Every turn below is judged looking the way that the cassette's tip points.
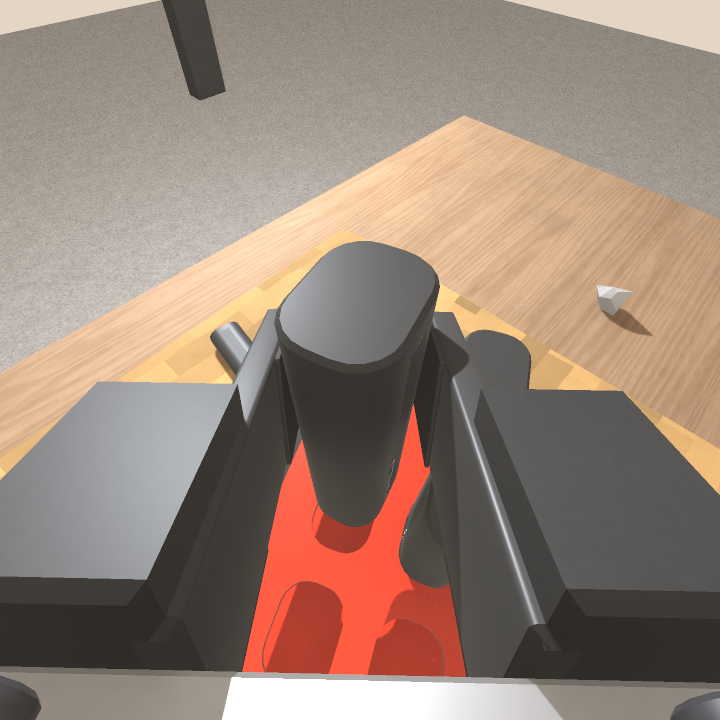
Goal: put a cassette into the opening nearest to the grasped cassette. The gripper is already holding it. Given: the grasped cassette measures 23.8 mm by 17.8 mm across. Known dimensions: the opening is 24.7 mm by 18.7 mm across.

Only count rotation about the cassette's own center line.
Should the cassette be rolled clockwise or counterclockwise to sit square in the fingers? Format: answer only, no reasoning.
Counterclockwise

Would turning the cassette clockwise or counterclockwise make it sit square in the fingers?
Counterclockwise
